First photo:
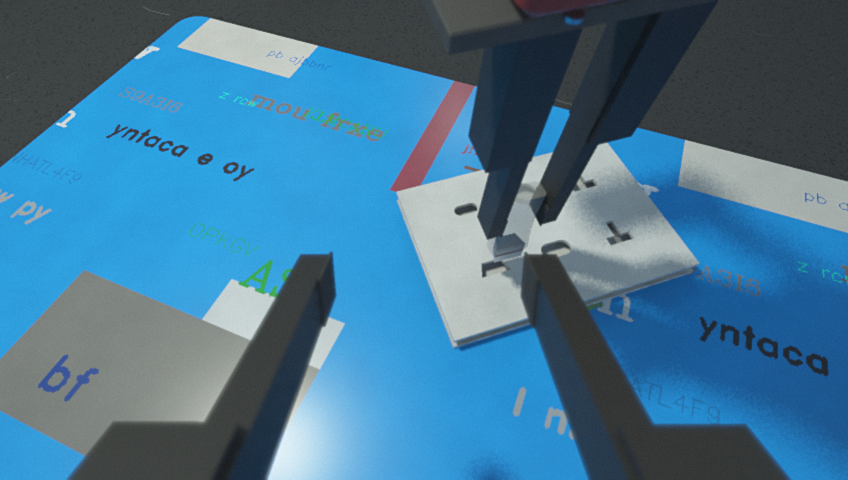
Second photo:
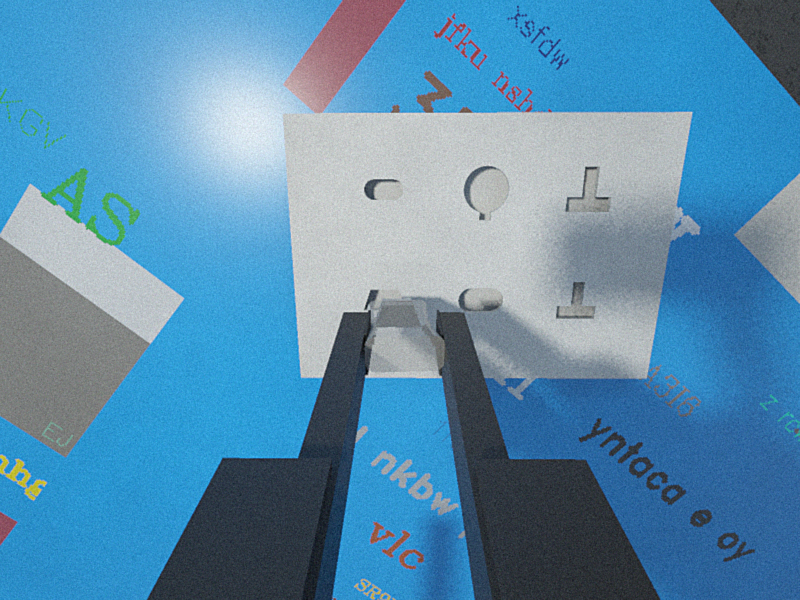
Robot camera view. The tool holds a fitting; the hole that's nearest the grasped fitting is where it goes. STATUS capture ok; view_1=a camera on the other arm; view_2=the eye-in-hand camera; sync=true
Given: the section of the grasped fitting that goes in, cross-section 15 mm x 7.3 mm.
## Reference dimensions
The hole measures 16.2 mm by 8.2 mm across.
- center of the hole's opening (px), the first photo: (493, 267)
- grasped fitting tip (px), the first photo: (504, 253)
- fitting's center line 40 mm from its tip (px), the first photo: (520, 199)
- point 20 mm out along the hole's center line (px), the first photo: (498, 245)
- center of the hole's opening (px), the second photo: (384, 300)
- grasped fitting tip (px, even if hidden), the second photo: (396, 308)
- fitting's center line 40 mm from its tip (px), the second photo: (403, 347)
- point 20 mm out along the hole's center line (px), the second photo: (382, 316)
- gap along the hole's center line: 10.3 mm
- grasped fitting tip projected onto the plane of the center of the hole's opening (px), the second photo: (397, 300)
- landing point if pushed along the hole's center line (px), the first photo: (501, 264)

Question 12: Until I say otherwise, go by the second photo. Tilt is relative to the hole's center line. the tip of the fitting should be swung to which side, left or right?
right

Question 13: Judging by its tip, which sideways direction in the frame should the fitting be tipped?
Right

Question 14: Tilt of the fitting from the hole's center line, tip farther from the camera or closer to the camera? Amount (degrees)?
farther, 2°

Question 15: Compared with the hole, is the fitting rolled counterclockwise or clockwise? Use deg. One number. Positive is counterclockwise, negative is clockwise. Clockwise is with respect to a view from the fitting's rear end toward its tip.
0

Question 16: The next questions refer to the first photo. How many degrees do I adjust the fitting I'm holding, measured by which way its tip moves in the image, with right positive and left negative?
2°

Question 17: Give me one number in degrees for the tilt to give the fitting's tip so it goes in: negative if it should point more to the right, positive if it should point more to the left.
-2°

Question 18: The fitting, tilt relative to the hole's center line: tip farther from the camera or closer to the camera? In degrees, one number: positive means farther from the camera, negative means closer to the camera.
-4

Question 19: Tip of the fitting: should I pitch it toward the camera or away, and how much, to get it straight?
Away, 4°
